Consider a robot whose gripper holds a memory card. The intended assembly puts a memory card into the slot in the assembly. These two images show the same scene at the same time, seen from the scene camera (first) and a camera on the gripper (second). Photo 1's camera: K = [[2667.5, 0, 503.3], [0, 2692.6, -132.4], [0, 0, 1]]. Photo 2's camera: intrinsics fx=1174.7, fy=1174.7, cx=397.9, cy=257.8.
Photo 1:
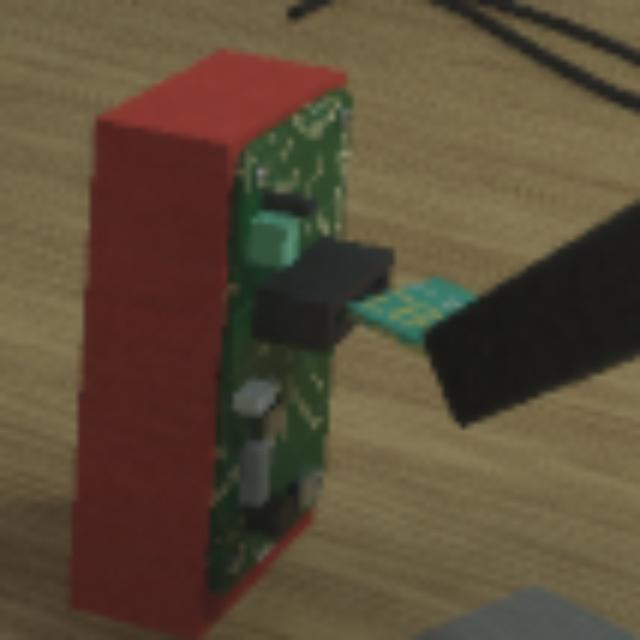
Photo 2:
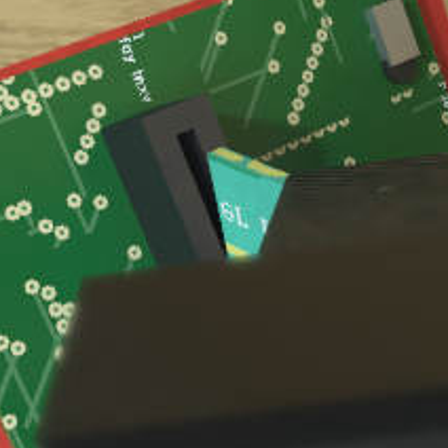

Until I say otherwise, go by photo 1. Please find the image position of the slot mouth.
(361, 300)
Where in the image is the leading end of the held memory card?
(391, 296)
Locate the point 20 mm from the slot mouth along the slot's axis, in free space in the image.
(468, 322)
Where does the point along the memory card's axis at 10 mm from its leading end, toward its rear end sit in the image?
(434, 316)
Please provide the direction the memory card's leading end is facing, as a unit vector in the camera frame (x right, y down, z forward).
[-0.76, -0.25, 0.60]
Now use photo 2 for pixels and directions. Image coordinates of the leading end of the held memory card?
(232, 241)
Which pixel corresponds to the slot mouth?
(222, 224)
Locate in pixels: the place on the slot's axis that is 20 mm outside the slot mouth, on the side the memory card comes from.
(302, 219)
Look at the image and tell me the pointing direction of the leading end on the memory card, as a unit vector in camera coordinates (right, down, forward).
[-0.69, -0.30, 0.66]
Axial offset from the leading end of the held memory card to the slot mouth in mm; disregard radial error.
6.0 mm
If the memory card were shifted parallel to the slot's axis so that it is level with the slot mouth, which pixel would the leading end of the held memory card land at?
(210, 241)
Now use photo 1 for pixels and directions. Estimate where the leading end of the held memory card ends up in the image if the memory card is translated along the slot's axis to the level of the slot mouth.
(359, 289)
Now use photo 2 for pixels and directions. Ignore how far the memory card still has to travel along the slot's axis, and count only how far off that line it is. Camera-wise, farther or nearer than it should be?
Nearer
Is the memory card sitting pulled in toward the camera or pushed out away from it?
Pulled in toward the camera, 1.7 mm.
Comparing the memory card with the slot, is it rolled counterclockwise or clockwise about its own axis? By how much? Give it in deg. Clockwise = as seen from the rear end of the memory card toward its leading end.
0.0 degrees
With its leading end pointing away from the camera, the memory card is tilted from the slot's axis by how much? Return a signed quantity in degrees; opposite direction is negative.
-11.1
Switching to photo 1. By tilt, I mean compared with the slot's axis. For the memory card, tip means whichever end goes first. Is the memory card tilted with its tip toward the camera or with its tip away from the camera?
It's tilted 18.3° with its tip away from the camera.
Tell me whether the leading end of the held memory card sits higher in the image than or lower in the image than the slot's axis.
higher
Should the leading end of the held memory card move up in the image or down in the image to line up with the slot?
down
